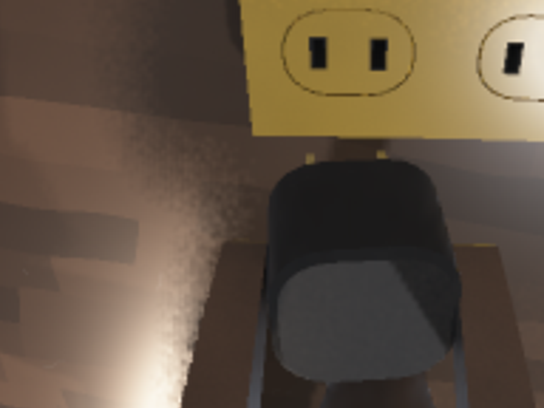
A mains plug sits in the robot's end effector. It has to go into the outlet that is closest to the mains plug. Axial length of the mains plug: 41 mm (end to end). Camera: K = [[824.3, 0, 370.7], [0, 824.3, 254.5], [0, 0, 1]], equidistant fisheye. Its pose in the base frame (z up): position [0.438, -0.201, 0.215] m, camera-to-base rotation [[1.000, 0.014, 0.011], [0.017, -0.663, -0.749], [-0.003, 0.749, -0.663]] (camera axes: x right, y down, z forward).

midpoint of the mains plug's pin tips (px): (345,166)
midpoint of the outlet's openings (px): (348,54)
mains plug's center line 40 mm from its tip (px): (365,320)
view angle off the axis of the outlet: 35°
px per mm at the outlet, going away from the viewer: 3.9
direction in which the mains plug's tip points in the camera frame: [-0.10, -0.63, 0.77]
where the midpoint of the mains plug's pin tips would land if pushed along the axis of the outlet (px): (349,58)

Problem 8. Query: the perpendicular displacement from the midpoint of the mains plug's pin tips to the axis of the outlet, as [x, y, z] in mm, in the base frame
[-0.2, 1.0, 0.0]

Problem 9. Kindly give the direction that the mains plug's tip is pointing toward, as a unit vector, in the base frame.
[-0.10, -0.16, -0.98]

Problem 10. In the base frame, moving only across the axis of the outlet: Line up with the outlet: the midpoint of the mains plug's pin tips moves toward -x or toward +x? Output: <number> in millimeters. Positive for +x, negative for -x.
-0.2

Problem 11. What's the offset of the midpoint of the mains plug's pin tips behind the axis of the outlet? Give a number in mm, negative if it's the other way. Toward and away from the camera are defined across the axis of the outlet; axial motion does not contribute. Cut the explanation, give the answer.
1.0

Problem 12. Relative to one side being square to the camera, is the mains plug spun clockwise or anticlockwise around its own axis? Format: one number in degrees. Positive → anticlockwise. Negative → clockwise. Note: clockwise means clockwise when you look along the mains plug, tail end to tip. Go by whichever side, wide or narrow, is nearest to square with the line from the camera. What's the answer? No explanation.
-6

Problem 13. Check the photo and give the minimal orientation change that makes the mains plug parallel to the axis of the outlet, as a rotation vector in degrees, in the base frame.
[9, -6, 0]

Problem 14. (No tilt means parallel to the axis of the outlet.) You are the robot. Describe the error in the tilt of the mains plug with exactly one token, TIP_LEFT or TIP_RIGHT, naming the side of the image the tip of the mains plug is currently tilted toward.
TIP_LEFT

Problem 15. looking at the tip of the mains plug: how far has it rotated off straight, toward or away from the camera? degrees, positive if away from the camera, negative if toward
+9°
